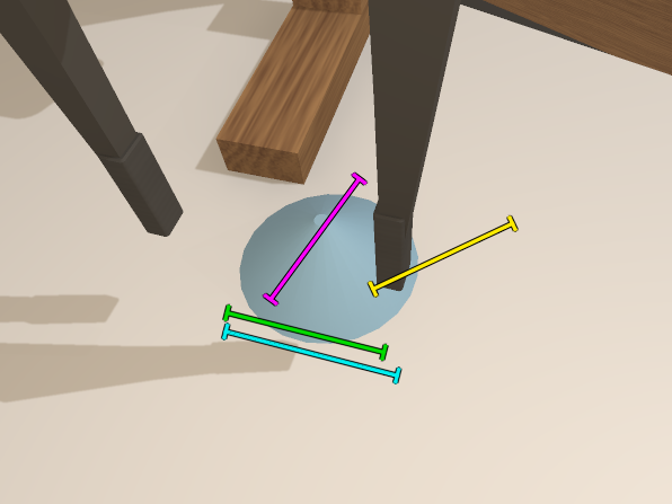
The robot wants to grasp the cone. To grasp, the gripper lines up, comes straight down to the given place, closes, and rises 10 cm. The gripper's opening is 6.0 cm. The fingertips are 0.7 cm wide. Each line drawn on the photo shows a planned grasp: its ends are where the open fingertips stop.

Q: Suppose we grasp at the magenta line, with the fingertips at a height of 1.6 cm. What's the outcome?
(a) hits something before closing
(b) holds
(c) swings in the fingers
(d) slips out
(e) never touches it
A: d
